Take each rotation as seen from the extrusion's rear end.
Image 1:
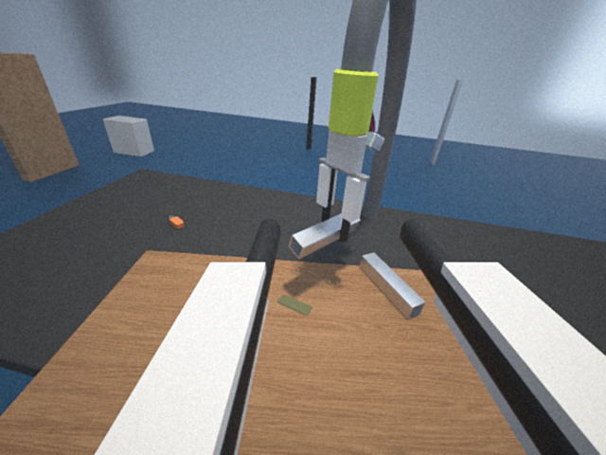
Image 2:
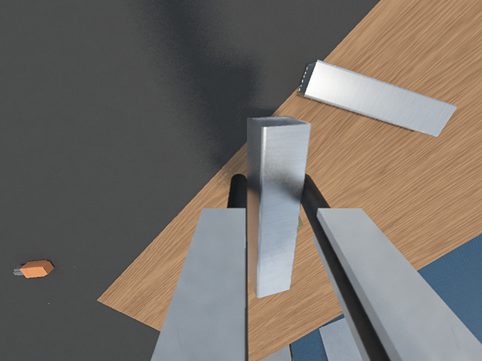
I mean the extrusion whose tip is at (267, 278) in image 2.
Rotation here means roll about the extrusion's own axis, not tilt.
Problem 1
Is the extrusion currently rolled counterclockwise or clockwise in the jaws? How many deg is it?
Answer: Counterclockwise, 17°
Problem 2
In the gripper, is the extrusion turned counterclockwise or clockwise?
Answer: Counterclockwise
